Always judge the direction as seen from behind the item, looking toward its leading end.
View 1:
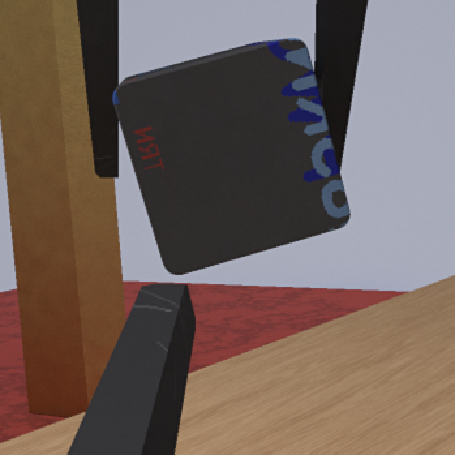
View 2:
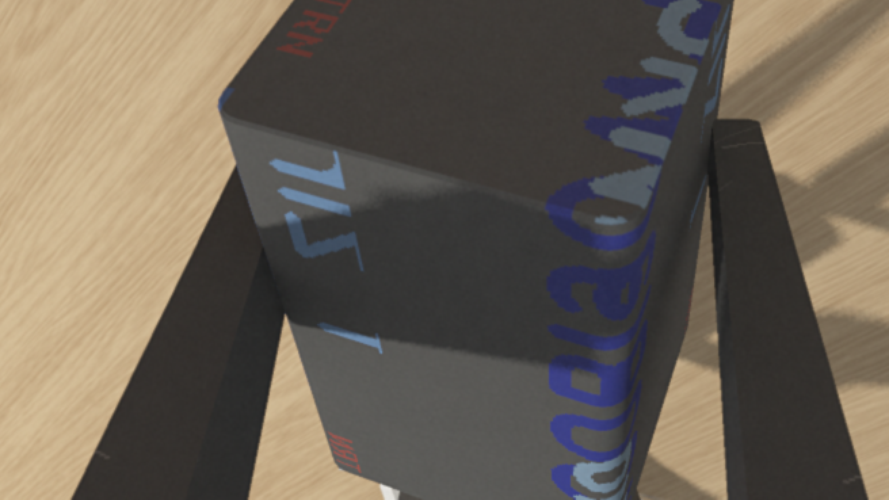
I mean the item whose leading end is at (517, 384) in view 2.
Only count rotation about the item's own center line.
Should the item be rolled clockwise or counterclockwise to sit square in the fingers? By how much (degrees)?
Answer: 17.1° counterclockwise
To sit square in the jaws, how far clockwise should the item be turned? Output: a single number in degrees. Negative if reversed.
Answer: -17.1
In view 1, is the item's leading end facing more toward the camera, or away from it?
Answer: toward
